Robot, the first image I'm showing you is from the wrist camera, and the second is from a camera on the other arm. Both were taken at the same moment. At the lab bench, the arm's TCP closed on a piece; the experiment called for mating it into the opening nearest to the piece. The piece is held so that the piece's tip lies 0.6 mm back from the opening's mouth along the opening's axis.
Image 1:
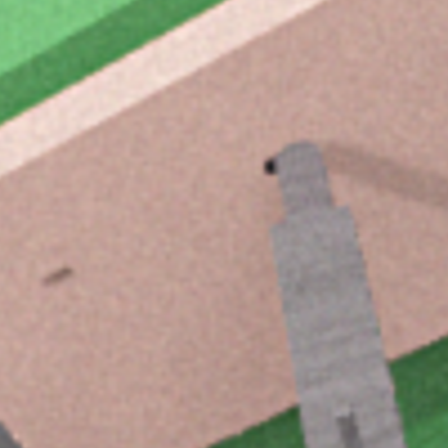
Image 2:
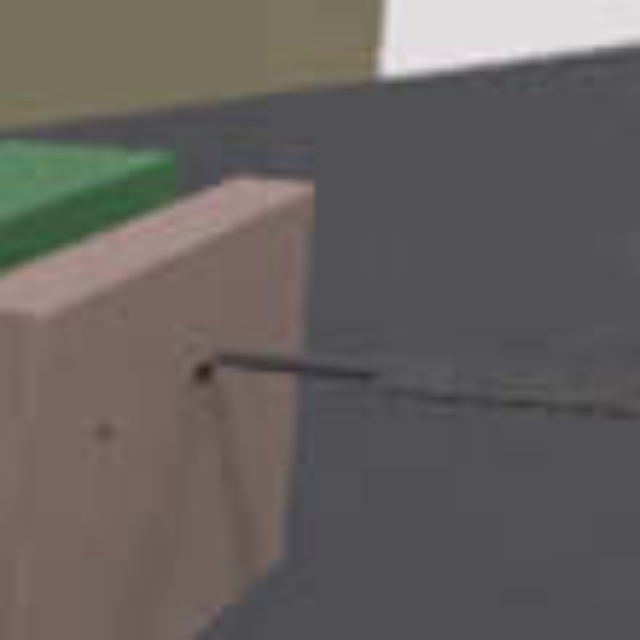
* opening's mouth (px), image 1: [287, 159]
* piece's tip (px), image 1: [296, 145]
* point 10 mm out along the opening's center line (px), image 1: [290, 236]
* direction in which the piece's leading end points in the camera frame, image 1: [-0.11, -0.68, 0.73]
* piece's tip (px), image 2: [217, 358]
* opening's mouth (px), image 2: [203, 374]
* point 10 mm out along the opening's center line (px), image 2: [337, 390]
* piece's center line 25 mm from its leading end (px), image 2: [570, 389]
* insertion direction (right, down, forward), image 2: [-0.90, -0.17, 0.41]
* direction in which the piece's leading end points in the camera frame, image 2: [-0.93, -0.13, 0.34]
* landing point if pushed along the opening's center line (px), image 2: [209, 357]
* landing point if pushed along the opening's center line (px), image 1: [296, 141]
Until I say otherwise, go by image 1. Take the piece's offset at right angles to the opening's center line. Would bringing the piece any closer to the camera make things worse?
Yes
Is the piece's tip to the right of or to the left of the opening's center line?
right
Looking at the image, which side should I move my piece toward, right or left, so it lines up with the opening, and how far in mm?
Left, 0.7 mm
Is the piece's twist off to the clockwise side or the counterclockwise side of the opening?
clockwise
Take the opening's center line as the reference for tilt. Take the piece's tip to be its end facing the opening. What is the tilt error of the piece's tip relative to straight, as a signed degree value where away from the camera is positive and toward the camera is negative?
+3°
